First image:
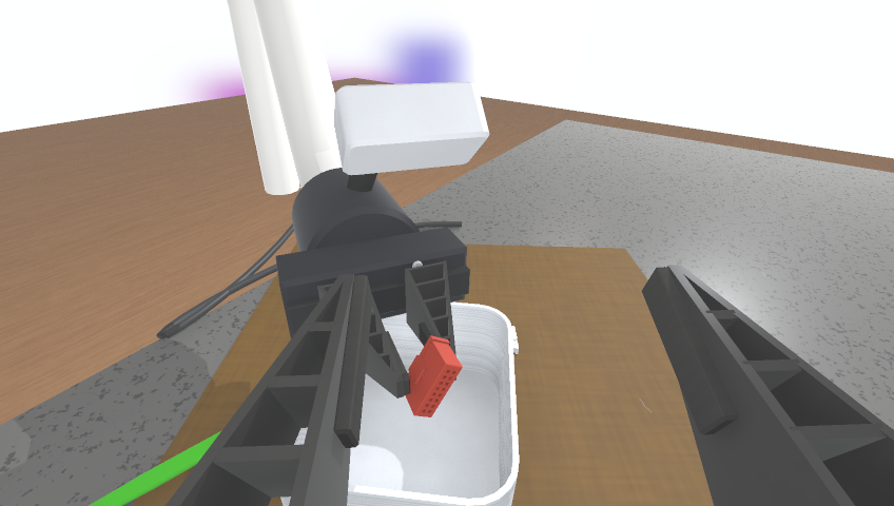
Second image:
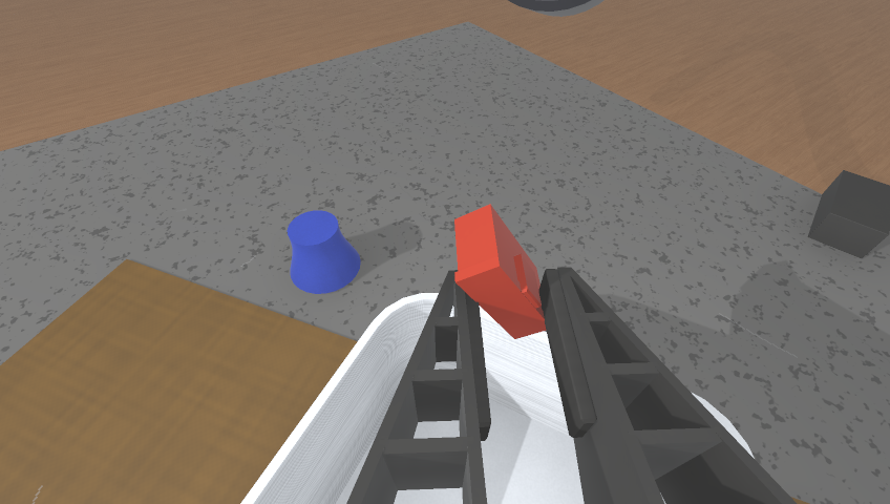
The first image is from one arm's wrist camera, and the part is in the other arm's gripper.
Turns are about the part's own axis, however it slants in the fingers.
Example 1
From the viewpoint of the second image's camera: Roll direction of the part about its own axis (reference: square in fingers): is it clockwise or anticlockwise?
Anticlockwise
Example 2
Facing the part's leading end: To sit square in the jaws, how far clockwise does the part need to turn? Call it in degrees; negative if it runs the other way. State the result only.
-31
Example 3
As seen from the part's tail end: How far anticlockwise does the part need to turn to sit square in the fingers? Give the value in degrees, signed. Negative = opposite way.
-31
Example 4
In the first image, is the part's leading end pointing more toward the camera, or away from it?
Toward
